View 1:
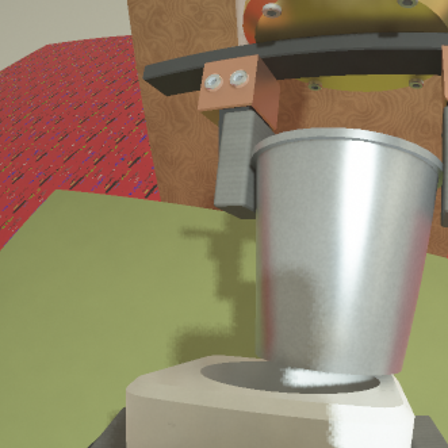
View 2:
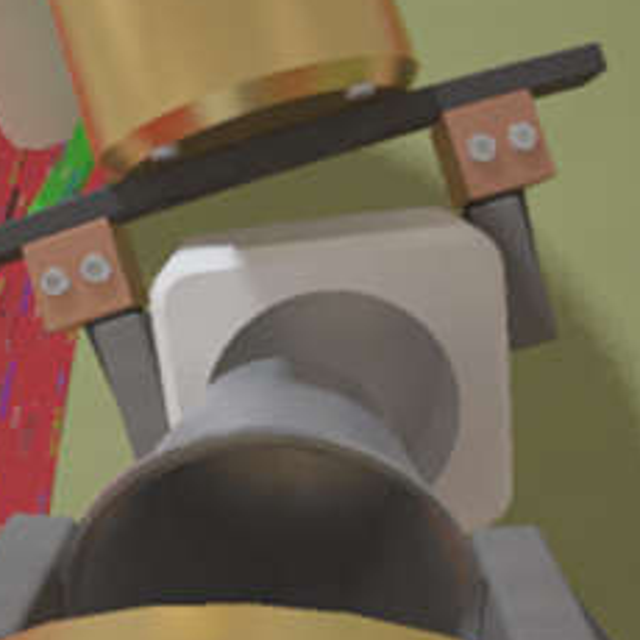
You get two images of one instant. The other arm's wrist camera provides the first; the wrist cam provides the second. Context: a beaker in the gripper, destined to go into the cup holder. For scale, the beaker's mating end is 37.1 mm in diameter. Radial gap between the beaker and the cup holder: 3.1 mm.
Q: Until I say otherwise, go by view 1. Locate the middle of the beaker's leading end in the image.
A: (328, 360)
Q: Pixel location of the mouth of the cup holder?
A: (290, 374)
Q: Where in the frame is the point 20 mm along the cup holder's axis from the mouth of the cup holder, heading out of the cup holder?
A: (295, 291)
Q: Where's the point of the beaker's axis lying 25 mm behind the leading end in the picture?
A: (339, 261)
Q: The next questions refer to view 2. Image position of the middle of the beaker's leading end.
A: (286, 465)
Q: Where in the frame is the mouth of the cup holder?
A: (333, 417)
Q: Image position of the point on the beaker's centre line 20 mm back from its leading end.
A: (281, 519)
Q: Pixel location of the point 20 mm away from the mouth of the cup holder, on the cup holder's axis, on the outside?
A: (340, 464)
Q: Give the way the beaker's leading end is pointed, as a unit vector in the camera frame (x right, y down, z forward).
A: [0.07, -0.28, 0.96]
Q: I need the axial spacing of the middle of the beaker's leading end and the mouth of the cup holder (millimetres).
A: 3
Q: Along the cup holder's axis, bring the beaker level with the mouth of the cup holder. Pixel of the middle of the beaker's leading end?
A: (286, 457)
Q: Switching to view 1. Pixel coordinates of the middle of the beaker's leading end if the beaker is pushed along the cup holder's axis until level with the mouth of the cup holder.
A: (327, 373)
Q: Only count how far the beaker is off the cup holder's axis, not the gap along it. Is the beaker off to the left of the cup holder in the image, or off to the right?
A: It's off to the right.
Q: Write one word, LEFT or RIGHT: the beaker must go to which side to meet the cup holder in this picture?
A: LEFT
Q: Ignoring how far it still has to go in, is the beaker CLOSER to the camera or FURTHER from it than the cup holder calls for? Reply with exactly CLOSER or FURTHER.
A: FURTHER
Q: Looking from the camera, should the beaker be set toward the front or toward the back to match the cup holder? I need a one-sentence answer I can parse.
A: It should be set toward the front.
